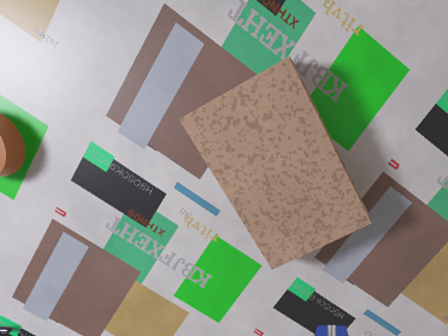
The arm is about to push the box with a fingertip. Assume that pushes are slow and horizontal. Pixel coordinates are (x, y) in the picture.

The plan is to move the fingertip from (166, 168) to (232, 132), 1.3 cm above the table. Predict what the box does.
It slides, and turns clockwise by about 20° (seen from above).
